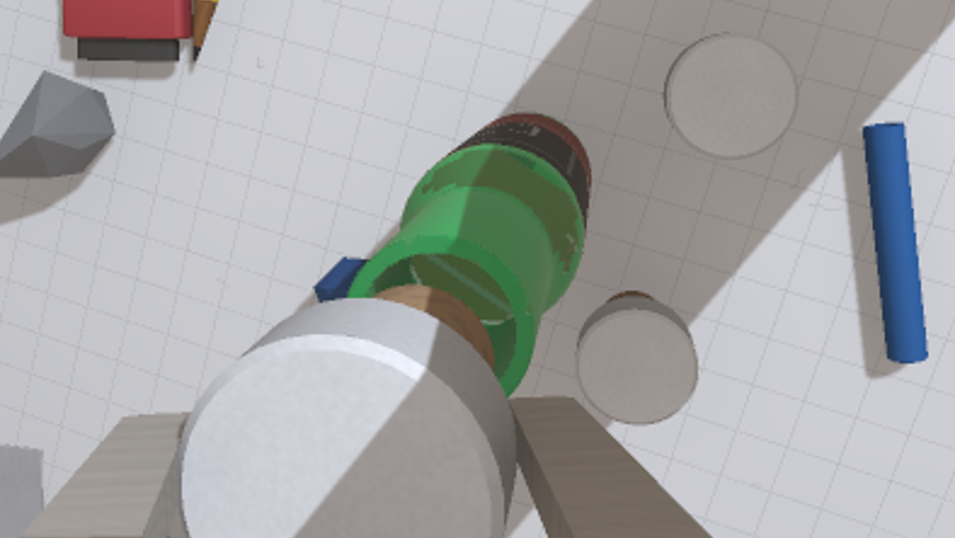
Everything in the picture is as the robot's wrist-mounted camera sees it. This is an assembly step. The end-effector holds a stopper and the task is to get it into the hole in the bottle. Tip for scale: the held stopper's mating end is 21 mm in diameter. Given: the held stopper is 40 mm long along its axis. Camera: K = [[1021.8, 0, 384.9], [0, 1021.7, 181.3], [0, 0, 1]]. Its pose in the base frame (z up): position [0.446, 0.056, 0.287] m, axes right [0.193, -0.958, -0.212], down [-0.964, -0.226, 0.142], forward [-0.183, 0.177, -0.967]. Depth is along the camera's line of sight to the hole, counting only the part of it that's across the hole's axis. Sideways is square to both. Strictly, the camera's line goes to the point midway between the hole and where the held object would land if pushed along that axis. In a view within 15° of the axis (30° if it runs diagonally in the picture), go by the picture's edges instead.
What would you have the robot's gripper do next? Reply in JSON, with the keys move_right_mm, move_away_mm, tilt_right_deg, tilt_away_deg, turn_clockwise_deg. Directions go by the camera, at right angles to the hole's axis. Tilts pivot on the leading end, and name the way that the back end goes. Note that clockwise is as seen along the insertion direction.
{"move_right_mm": 0.2, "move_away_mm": 0.1, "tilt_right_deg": 0, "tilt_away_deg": 0, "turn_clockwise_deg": 0}
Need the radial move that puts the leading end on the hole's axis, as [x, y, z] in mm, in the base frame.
[-0.2, -0.2, 0.0]
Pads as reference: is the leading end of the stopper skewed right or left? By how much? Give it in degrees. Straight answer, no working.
Right, 15 degrees
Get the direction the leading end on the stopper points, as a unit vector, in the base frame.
[0.00, 0.00, -1.00]
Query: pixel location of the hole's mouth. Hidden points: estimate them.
[436, 330]
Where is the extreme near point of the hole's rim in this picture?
[475, 264]
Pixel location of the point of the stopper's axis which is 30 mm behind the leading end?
[358, 459]
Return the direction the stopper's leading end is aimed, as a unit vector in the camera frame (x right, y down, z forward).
[0.21, -0.14, 0.97]
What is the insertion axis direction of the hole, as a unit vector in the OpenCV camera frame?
[0.21, -0.14, 0.97]
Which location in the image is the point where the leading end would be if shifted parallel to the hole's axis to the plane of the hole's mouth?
[435, 329]
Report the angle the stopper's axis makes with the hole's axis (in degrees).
0 degrees
